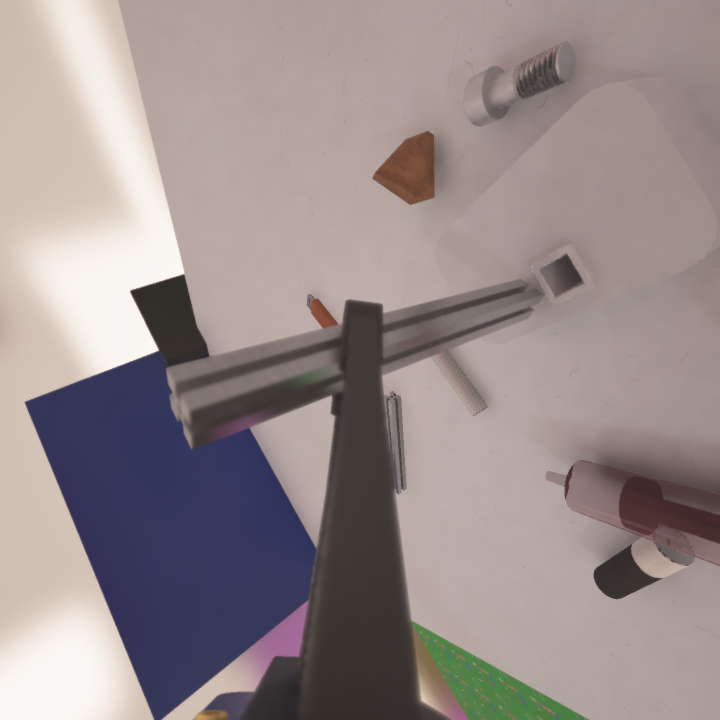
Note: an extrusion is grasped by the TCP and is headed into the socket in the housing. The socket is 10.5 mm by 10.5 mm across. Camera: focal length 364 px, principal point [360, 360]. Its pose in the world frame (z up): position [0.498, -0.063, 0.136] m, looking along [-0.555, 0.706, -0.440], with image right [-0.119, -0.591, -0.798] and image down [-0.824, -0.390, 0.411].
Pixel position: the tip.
[524, 298]
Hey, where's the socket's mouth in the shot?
[560, 276]
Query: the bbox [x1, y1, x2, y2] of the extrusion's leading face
[505, 278, 544, 318]
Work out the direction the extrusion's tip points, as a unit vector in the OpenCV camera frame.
[0.76, -0.26, 0.59]
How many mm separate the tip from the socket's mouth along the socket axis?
1.2 mm
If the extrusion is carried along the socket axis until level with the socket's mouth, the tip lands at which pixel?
[526, 297]
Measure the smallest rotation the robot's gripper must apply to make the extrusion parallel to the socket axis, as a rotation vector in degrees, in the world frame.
[-4, -12, 0]
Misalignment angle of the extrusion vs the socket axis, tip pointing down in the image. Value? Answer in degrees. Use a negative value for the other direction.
6
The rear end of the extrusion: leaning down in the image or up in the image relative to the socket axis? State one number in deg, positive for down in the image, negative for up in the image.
-6
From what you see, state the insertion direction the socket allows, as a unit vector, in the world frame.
[0.00, 0.00, -1.00]
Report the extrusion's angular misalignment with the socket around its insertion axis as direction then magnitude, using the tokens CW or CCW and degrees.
CCW 31
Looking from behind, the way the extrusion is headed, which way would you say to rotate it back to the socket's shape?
Clockwise.
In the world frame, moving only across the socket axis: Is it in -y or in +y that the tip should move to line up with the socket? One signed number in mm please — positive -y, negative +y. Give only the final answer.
10.0
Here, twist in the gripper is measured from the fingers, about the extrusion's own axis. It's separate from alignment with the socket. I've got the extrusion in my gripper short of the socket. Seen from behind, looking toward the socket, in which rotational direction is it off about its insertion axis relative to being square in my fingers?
Counter-clockwise
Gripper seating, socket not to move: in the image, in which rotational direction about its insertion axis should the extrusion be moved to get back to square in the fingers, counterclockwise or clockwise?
Clockwise
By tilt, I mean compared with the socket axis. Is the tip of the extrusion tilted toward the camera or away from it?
away
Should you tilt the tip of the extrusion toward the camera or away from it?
toward
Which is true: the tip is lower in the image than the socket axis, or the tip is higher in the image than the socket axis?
Lower
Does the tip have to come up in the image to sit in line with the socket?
Yes
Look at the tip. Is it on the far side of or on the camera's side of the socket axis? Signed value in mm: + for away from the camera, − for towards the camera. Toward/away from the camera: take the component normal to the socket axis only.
14.2
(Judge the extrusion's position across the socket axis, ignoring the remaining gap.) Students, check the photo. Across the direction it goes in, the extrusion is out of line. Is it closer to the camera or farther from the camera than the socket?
Farther
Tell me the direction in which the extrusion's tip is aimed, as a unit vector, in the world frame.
[-0.21, 0.07, -0.98]
